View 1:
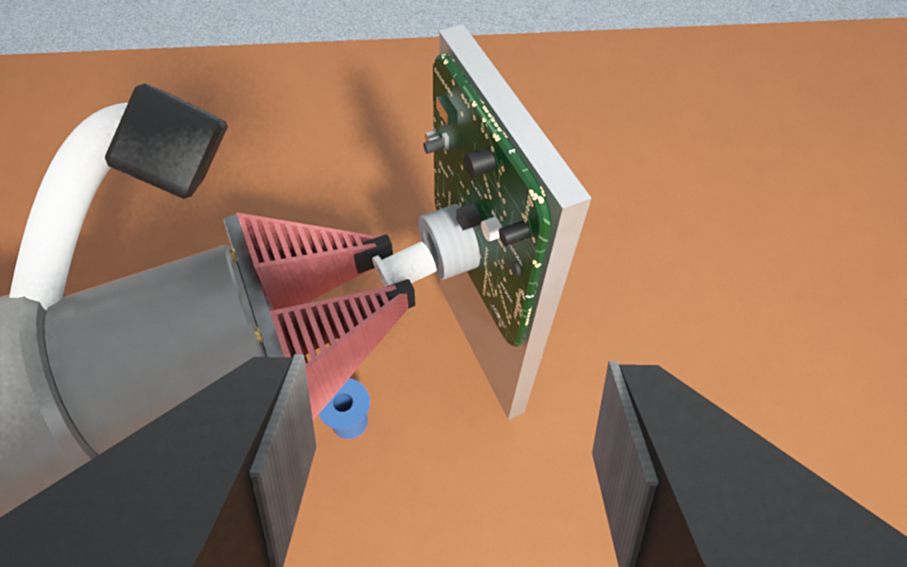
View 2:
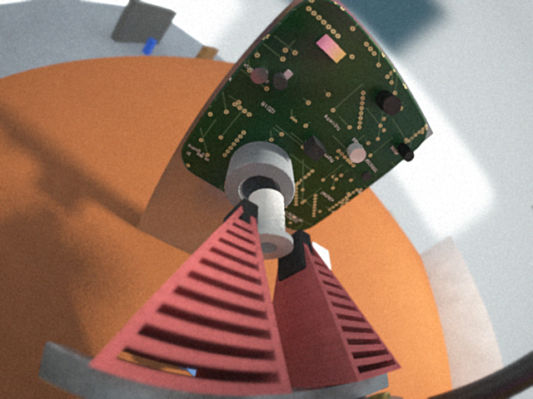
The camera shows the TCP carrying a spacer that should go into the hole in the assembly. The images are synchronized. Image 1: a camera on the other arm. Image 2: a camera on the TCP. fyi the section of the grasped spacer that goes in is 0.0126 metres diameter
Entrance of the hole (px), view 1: (431, 248)
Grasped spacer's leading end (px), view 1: (428, 256)
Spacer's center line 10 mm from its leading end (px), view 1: (404, 267)
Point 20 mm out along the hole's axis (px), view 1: (382, 265)
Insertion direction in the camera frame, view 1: [0.91, -0.34, 0.23]
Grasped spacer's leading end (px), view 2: (266, 200)
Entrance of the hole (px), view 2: (259, 191)
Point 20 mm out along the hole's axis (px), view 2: (257, 235)
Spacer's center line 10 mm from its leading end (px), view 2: (265, 223)
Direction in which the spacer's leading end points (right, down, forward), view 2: [-0.01, -0.76, 0.65]
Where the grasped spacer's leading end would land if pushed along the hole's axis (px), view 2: (266, 195)
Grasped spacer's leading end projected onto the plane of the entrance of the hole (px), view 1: (434, 254)
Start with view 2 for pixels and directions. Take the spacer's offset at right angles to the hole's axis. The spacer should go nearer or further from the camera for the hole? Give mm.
Nearer, 2 mm.
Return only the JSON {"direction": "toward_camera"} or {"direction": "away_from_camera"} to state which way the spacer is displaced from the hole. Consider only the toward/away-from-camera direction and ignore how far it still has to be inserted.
{"direction": "away_from_camera"}
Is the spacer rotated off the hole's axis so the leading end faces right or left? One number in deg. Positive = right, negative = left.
-0.5
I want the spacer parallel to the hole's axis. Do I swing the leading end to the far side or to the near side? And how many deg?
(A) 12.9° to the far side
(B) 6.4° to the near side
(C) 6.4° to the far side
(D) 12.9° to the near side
C
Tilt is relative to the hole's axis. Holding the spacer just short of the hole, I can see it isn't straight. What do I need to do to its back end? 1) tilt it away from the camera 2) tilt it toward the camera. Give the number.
2
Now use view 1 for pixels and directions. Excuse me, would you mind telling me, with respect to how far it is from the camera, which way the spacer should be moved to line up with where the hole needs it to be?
Farther from the camera
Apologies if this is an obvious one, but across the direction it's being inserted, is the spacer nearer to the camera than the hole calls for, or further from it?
nearer
